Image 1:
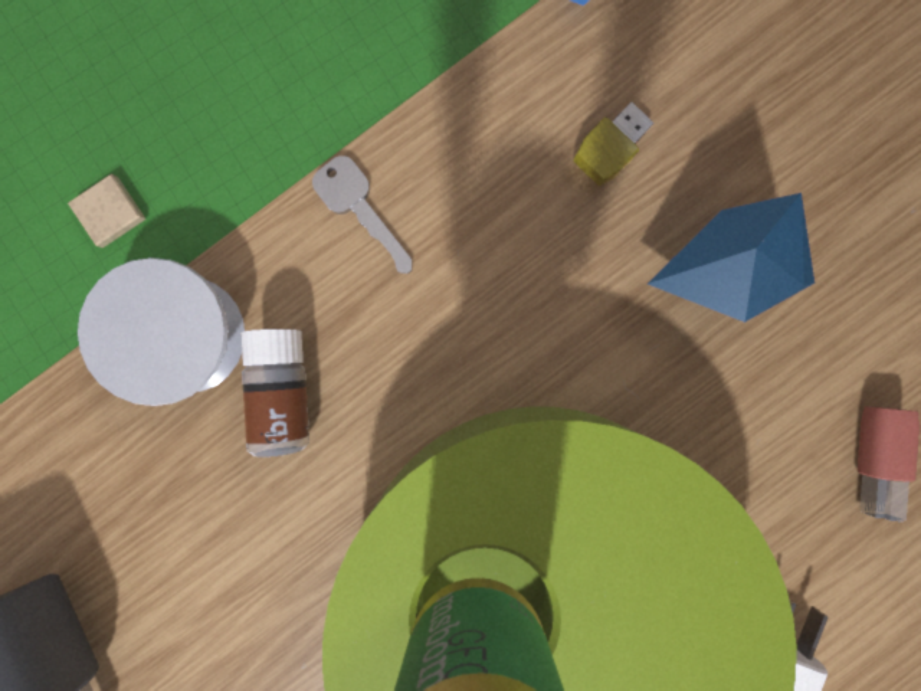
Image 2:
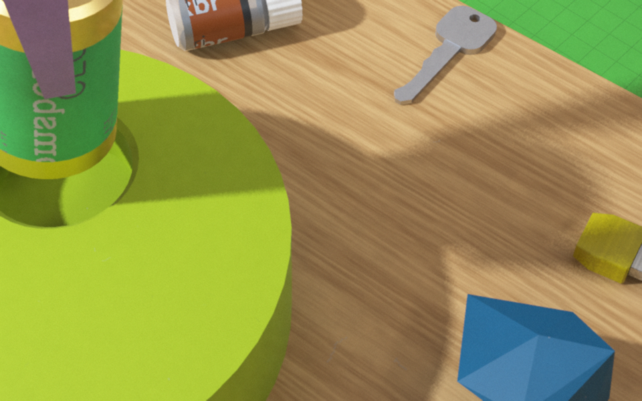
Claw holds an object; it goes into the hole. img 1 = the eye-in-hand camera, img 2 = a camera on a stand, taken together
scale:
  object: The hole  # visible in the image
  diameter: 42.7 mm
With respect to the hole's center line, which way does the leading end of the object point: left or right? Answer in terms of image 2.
left
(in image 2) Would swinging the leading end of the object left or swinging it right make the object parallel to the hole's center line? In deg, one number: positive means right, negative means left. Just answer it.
+9
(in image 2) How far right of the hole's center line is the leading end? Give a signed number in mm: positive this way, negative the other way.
-0.4
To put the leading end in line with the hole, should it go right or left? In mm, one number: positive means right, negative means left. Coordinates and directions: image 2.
+0.4
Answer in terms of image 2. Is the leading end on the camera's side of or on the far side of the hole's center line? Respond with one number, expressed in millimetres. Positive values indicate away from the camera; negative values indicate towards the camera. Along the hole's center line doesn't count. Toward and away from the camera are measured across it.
+2.4
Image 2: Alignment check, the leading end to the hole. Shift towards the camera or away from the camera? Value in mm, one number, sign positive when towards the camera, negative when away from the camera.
+2.4
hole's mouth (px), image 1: (484, 620)
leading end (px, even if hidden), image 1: (477, 647)
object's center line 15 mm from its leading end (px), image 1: (478, 678)
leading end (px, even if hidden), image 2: (47, 131)
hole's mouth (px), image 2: (57, 162)
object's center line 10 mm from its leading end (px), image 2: (47, 107)
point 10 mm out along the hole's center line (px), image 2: (51, 140)
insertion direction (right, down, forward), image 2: [-0.02, 0.60, 0.80]
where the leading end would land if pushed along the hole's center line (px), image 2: (54, 157)
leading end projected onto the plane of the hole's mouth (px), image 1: (477, 622)
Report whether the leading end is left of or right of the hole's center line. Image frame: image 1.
left
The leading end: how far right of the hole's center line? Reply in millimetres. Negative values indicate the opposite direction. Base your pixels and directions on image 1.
-2.3
